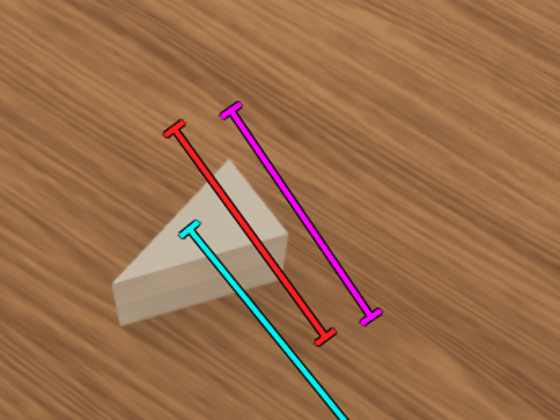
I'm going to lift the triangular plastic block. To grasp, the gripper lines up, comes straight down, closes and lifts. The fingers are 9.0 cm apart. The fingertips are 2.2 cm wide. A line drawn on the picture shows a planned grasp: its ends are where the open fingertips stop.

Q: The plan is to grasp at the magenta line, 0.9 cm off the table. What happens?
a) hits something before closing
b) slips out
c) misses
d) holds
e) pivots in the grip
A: c
